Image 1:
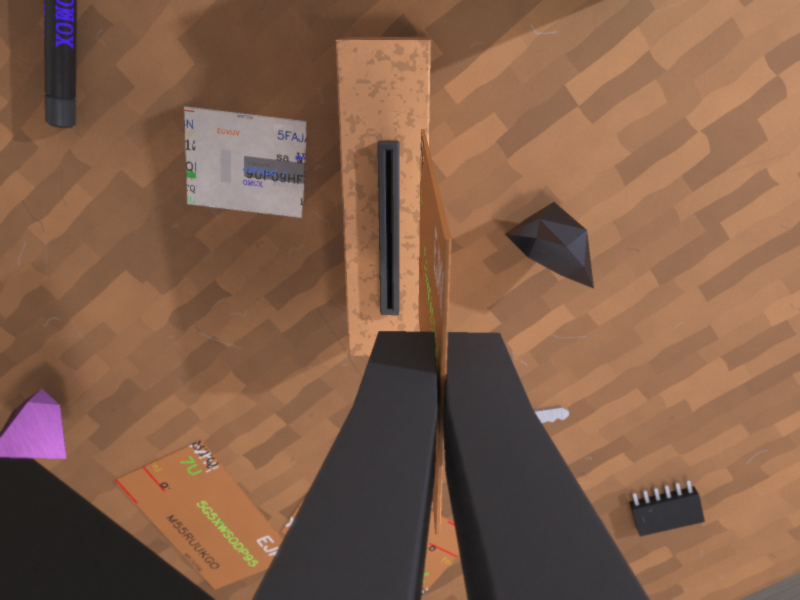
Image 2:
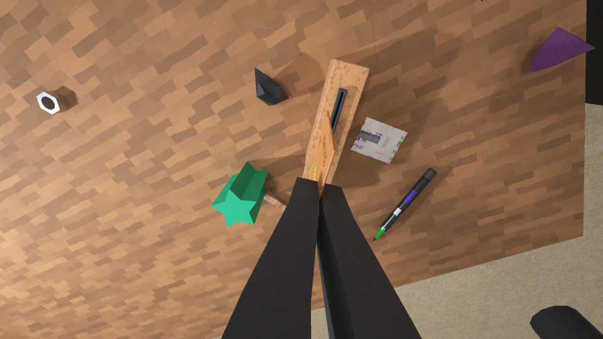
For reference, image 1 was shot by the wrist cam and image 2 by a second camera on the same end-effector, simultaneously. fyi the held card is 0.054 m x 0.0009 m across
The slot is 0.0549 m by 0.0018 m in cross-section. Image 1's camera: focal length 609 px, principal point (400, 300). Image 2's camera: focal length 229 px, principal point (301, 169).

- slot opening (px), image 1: (388, 234)
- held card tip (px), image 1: (421, 227)
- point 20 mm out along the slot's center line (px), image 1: (385, 255)
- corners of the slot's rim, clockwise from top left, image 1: (385, 152), (391, 152), (392, 308), (386, 308)
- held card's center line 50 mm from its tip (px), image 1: (430, 303)
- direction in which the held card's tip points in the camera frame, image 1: [-0.01, -0.43, 0.90]
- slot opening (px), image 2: (332, 125)
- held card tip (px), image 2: (317, 146)
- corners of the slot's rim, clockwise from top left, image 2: (341, 92), (343, 93), (325, 154), (323, 154)
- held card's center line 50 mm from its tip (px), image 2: (316, 173)
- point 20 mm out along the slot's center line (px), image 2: (335, 131)
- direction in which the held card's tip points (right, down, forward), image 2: [0.08, -0.40, 0.91]
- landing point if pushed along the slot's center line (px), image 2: (317, 135)
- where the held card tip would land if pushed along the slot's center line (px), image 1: (421, 200)
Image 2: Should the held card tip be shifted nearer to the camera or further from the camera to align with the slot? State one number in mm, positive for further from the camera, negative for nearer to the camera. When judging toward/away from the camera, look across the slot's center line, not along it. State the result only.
-5.5
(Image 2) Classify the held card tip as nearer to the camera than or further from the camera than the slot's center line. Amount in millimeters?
further, 5.5 mm
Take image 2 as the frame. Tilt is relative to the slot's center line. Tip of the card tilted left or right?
Right
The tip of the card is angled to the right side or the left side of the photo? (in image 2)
It is angled to the right side.
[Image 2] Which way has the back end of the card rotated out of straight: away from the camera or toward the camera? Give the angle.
Toward the camera, 2°
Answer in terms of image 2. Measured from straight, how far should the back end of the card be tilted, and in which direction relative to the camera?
2°, away from the camera
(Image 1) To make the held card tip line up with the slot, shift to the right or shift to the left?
left
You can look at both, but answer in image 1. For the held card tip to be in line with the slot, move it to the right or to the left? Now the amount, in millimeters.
left, 9.5 mm
